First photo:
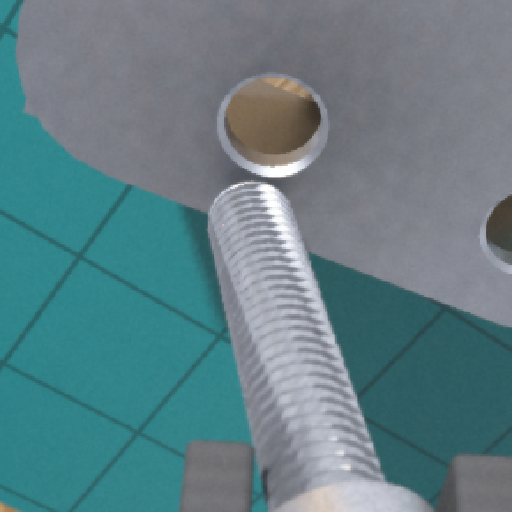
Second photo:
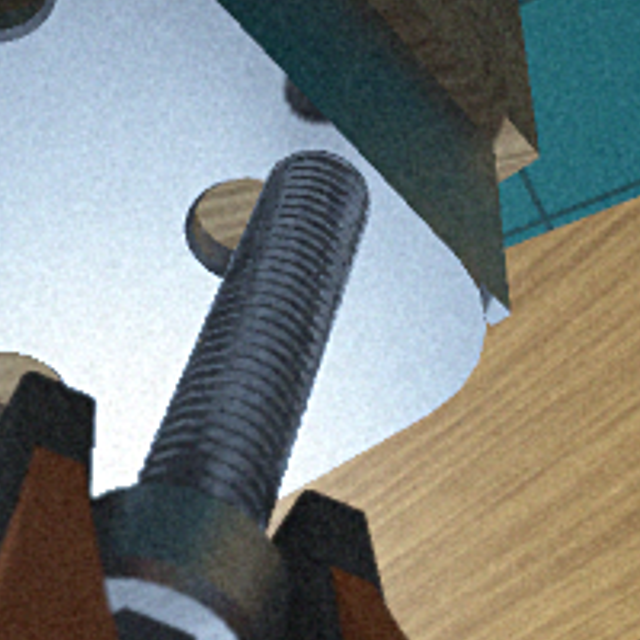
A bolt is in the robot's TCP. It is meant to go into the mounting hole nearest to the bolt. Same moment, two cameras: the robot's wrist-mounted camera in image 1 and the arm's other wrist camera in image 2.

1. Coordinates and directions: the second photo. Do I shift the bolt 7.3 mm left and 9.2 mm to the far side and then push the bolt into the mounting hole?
No. Tilt the bolt's rear end 10 deg right and 5 deg to the far side, pivoting on its tip. Then make that move, and push it straight in.
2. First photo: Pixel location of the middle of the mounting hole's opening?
(272, 126)
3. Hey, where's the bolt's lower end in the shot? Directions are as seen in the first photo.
(249, 217)
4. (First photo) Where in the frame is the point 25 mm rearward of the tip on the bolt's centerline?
(278, 324)
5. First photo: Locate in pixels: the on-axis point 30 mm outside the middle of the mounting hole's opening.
(265, 241)
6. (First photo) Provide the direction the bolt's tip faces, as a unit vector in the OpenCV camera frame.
[-0.18, -0.57, 0.80]
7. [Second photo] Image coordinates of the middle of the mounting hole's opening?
(250, 232)
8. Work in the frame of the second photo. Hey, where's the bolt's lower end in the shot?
(318, 196)
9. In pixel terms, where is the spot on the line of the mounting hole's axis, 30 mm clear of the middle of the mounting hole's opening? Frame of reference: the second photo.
(232, 409)
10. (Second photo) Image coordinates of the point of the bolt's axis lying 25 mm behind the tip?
(270, 324)
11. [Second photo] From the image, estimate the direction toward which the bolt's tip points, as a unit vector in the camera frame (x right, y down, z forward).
[0.21, -0.63, 0.75]
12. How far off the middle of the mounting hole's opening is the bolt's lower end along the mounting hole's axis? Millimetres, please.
5.1 mm
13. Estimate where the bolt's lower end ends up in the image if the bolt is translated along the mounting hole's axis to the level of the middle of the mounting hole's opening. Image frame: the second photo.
(319, 169)
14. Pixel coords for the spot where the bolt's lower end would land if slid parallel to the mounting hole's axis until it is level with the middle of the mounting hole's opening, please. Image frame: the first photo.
(251, 199)
